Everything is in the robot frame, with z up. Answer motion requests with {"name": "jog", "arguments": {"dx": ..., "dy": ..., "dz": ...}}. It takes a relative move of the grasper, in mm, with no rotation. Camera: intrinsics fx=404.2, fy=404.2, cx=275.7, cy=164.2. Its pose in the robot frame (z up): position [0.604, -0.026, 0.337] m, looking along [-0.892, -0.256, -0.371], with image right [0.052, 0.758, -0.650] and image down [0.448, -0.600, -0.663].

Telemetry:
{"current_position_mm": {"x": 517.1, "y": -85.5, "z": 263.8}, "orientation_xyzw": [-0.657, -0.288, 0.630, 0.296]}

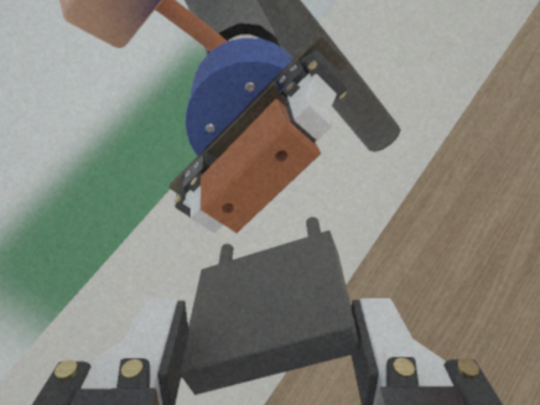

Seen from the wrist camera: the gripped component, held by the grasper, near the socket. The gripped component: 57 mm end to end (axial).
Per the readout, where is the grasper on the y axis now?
-85.5 mm
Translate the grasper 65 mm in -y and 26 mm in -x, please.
{"name": "jog", "arguments": {"dx": -26.0, "dy": -65.0, "dz": 0.0}}
